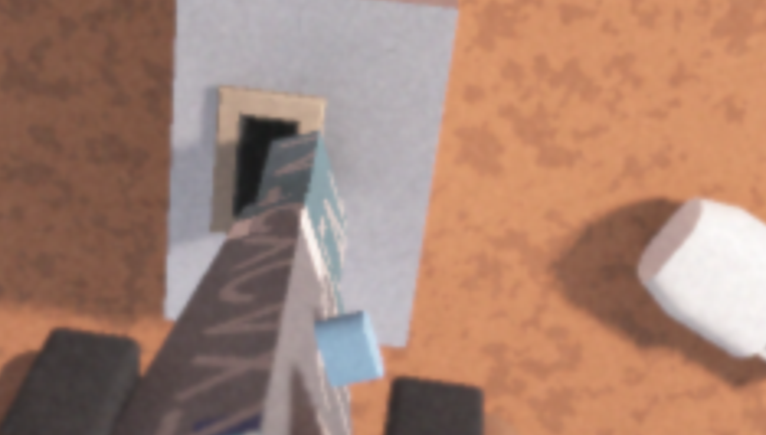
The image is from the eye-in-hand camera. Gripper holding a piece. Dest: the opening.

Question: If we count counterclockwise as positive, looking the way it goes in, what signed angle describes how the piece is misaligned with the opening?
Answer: 22°

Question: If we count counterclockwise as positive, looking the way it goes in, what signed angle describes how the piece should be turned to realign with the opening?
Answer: -22°

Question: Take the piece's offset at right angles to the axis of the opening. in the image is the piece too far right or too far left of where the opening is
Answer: too far right
